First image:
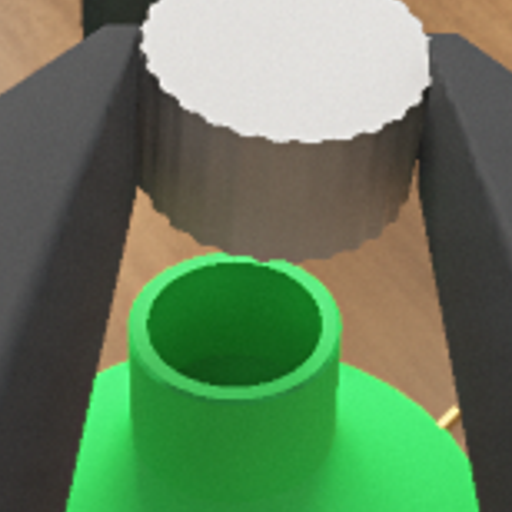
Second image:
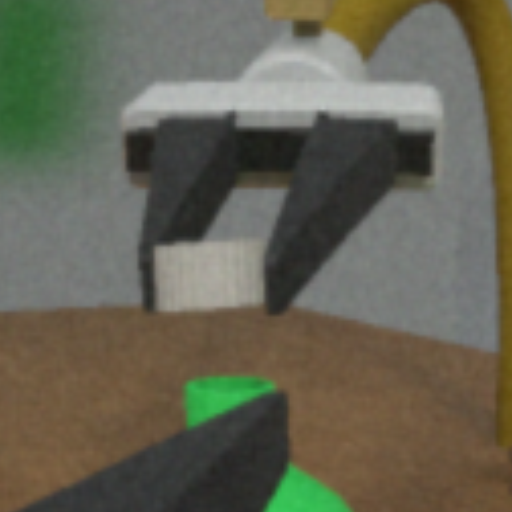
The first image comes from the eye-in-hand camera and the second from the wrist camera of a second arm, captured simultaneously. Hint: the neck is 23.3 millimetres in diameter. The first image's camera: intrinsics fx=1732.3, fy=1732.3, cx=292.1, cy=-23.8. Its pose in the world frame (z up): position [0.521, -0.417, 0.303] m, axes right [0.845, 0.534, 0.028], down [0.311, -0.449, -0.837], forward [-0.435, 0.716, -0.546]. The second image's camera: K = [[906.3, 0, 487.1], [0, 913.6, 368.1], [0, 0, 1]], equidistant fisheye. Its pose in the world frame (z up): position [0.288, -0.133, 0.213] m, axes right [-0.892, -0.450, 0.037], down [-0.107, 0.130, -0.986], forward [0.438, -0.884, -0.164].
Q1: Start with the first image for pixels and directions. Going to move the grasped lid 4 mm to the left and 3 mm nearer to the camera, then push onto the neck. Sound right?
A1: Not yet. Swing the grasped lid's rear end 4° to the left and 3° further from the camera, pivoting on its leading end. Then make that move, and guide it straight on.
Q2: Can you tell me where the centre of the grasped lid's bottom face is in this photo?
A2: (273, 162)
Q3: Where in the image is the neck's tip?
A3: (234, 322)
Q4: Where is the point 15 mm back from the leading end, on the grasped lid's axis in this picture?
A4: (287, 48)
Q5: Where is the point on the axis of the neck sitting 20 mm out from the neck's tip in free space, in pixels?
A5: (236, 179)
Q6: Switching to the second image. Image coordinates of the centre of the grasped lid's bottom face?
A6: (213, 306)
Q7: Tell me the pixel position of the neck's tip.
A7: (229, 384)
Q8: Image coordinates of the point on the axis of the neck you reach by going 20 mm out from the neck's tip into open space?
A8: (229, 305)
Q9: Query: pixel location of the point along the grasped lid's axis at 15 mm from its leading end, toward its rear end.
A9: (209, 246)
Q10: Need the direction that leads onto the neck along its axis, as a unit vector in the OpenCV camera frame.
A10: [-0.04, 0.99, 0.16]
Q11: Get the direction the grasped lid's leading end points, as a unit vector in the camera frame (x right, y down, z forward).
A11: [0.04, 0.99, 0.12]
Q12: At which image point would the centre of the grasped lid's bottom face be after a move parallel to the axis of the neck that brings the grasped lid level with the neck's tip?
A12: (213, 385)
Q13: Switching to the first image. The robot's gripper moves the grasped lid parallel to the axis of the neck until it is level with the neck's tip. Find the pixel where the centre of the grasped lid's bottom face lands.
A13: (269, 305)
